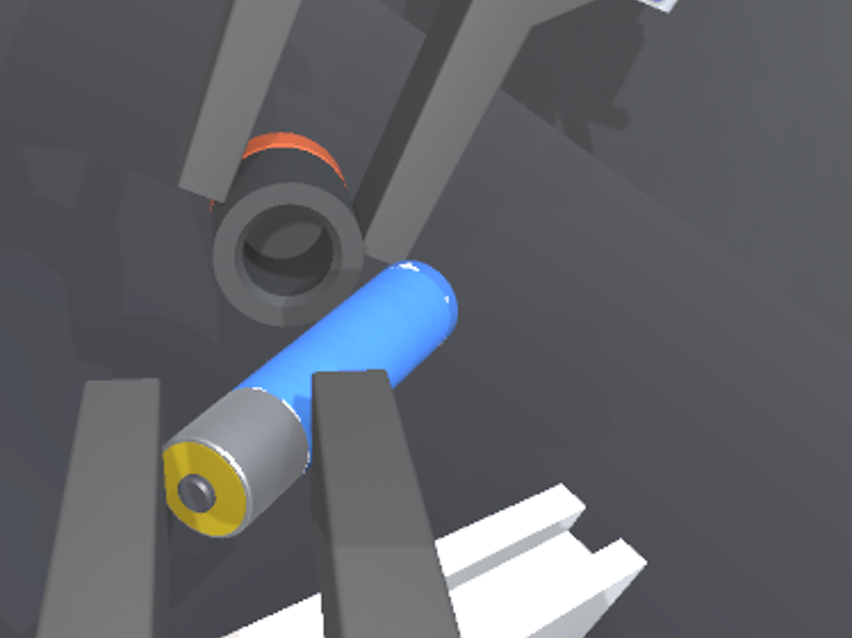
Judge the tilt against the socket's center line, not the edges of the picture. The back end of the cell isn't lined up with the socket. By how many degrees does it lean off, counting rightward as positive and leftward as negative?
-33.5°

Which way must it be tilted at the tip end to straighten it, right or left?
left

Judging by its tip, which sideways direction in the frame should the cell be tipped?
Left

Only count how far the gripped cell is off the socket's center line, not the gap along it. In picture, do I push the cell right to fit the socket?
No

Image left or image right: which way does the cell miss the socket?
Image right

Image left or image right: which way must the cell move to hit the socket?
Image left

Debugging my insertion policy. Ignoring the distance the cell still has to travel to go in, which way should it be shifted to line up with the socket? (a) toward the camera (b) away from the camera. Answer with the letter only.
b

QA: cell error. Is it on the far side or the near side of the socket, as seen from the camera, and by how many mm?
Near side, 2.3 mm
